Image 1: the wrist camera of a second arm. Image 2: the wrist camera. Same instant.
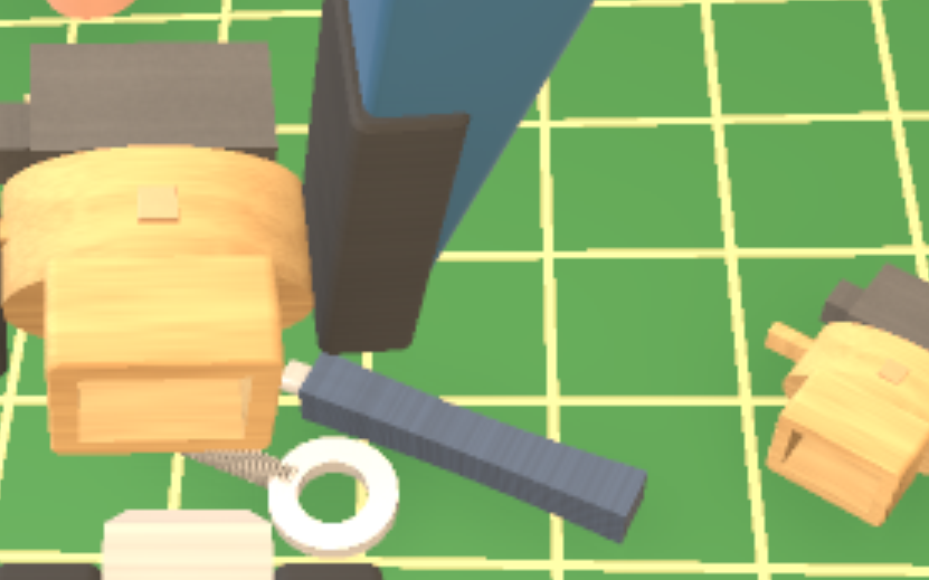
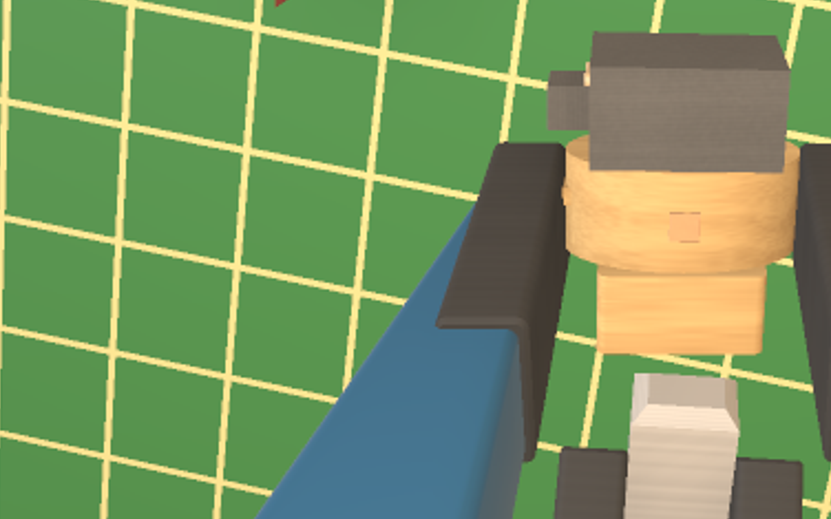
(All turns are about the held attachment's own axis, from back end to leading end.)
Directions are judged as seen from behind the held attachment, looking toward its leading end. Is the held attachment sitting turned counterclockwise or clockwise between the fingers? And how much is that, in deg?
counterclockwise, 3 deg
